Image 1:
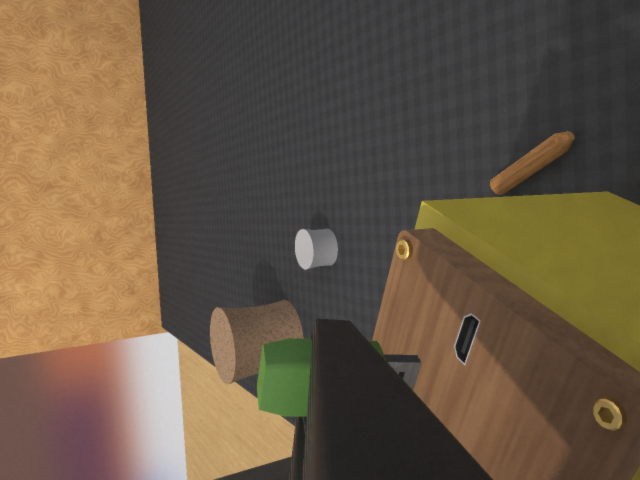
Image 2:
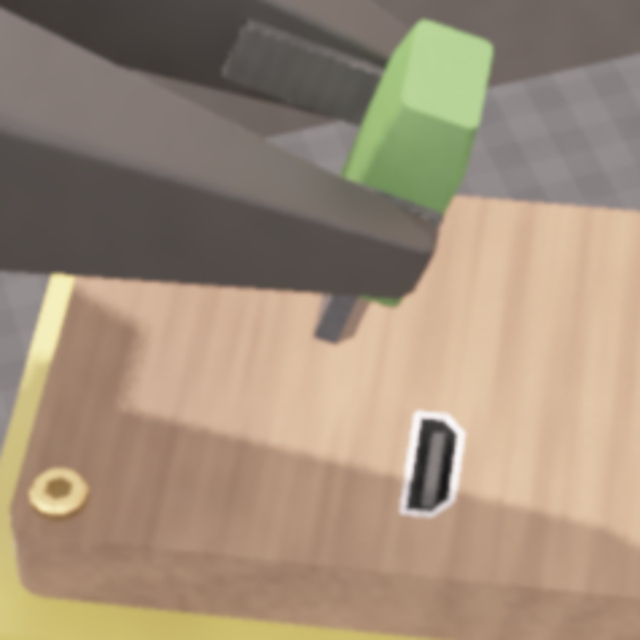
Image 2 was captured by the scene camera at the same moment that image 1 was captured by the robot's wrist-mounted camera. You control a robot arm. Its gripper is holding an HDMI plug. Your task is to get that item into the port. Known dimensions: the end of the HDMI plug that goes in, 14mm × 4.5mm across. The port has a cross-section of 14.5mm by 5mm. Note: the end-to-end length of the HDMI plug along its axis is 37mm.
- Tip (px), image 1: (412, 379)
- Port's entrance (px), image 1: (465, 337)
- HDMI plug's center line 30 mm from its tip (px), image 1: (289, 377)
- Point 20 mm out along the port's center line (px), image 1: (409, 349)
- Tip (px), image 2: (341, 299)
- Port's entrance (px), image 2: (433, 464)
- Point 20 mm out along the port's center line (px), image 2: (434, 347)
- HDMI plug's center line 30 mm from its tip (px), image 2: (427, 116)
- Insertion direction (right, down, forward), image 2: [0.04, 0.72, 0.69]
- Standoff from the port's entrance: 26.8 mm
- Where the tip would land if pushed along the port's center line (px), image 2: (344, 458)
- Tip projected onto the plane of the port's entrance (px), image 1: (492, 359)
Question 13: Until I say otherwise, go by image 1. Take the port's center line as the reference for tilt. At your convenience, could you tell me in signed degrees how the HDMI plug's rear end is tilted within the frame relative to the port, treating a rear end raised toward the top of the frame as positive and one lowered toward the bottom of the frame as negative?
+13°
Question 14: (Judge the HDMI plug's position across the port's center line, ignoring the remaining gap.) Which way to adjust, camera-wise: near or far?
Far.
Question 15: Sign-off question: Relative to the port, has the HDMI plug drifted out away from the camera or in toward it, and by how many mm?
In toward the camera, 7.5 mm
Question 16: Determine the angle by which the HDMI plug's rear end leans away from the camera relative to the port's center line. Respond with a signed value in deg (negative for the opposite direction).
13
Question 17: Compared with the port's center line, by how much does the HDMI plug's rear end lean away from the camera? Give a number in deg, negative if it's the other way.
13
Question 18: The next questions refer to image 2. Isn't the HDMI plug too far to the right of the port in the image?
No
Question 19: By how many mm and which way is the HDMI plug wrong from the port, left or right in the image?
10.3 mm left
